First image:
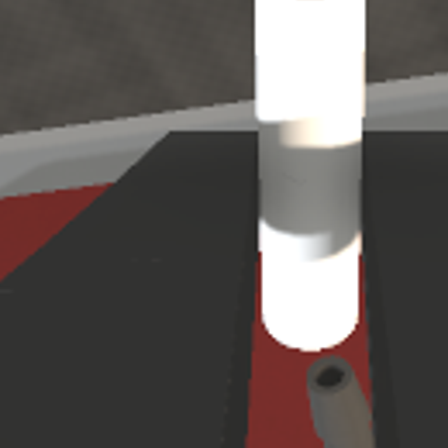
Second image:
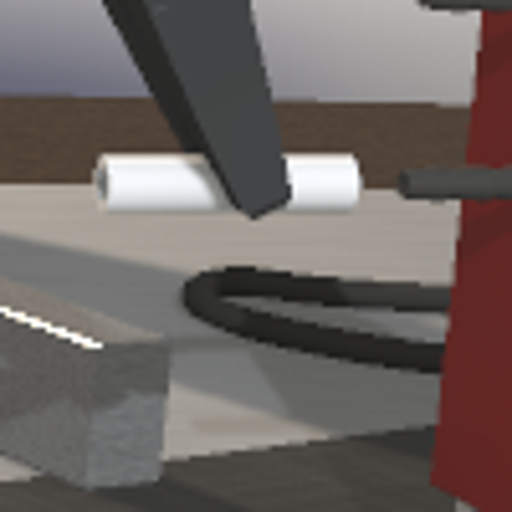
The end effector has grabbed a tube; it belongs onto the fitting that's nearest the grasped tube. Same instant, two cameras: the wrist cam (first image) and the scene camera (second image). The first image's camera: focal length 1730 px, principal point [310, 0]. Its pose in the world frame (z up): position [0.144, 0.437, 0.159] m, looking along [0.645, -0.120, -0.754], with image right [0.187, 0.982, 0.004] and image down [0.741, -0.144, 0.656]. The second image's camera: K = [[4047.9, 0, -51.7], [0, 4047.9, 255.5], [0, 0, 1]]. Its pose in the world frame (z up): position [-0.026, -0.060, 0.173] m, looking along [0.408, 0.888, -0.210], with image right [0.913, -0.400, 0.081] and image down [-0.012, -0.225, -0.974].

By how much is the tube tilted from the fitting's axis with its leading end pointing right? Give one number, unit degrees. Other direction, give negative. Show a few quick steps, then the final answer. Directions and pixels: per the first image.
Leading end at [310, 314]
30 mm back along its center line: [310, 29]
If it were straight, that would be at [229, 47]
The difference has a component of 82.1 px right
At about 14.29 px/mm, that's 82.1 / 14.29 = 5.7 mm
Its back end leans asin(5.7 / 30) = 11° that way, so its leading end points left
So: -11
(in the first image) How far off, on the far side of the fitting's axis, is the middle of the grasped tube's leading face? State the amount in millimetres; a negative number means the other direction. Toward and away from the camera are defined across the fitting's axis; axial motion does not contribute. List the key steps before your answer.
The first image: leading end at [310, 314], fitting at [329, 375]
The second image: leading end at [351, 183], fitting at [403, 184]
Let g be the gap along the axis, d the offset away from the first image's camera, and s the offset to the right in the first image
s ≈ -0.1 mm
In the first image it looks 5.0 mm out along the axis: 0.61 g + 0.79 d = 5.0
In the second image it looks 7.1 mm out along the axis: 0.86 g - 0.01 d + 0.51 s = 7.1
Solving: g = 8.3 mm, d = -0.1 mm
So: -0.1
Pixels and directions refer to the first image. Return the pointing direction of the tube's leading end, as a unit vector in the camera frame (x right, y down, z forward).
[0.00, 0.78, 0.62]
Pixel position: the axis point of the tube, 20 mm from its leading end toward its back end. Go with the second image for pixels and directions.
[212, 184]
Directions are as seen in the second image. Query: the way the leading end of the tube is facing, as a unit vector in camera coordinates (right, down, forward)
[0.97, -0.01, 0.23]
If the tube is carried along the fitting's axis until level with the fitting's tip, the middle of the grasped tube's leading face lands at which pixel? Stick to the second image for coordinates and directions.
[403, 183]
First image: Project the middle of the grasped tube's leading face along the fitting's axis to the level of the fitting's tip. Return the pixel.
[328, 376]
